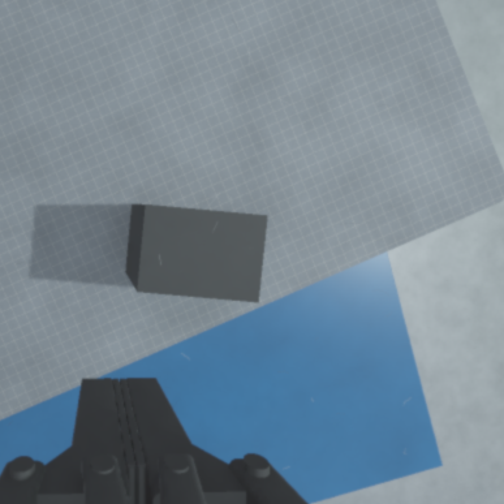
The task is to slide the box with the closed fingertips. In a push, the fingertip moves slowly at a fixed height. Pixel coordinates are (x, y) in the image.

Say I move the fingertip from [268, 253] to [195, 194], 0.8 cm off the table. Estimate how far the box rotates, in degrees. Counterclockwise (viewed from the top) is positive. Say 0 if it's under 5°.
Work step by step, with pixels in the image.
In the image, it goes mostly left.
The center of mass is at [187, 247]. Projected to the push's height, it's at [178, 243].
The push's line passes above the center of mass.
Pushing left, above the center of mass, turns it counterclockwise.
Answer: 42
